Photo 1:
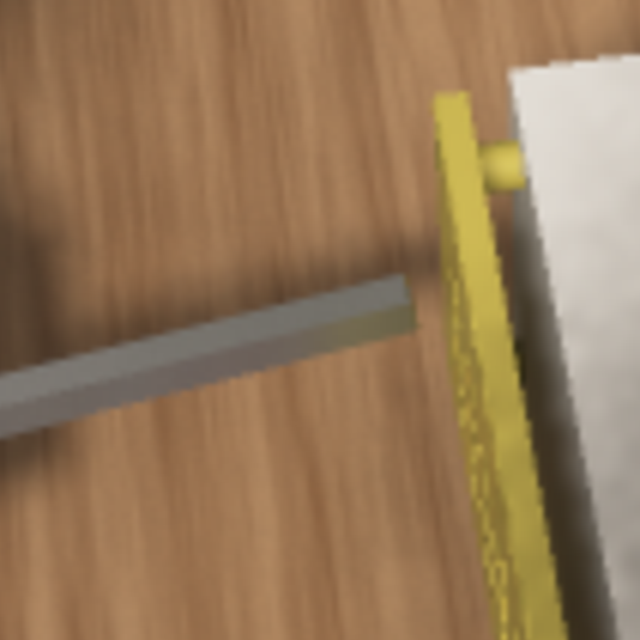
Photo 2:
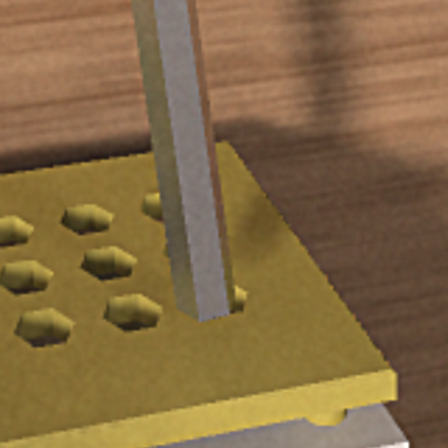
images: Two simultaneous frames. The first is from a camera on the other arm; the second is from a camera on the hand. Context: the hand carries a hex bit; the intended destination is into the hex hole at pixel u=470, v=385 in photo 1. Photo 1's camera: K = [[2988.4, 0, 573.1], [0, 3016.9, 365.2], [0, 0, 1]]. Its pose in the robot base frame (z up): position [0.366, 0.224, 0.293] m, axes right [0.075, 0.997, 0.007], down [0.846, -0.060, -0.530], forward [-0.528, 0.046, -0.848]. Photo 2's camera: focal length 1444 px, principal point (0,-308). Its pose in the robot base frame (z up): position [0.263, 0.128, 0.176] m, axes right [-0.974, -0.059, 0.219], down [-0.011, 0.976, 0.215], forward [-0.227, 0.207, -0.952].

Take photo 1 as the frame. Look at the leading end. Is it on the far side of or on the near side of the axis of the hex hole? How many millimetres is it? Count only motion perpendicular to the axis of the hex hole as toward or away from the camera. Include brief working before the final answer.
Photo 1: leading end at (411,302), hex hole at (470,385)
Photo 2: leading end at (206,304), hex hole at (132,312)
Let g be the gap along the axis, d the offset away from photo 1's camera, and s the offset downward in photo 1
s ≈ -8.9 mm
In photo 1 it looks 4.7 mm out along the axis: 1.0 g + 0.06 d = 4.7
In photo 2 it looks 1.0 mm out along the axis: 0.81 g + 0.57 d + 0.15 s = 1.0
Solving: g = 4.9 mm, d = -2.8 mm
So: Near side, 2.8 mm
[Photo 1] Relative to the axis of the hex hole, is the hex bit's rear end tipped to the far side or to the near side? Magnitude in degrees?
Near side, 4°
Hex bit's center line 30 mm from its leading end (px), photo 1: (110,378)
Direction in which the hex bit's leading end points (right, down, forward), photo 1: [0.96, -0.25, 0.15]
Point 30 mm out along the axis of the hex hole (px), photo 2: (130,65)
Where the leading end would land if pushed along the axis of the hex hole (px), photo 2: (206,343)
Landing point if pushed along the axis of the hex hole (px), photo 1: (459,295)
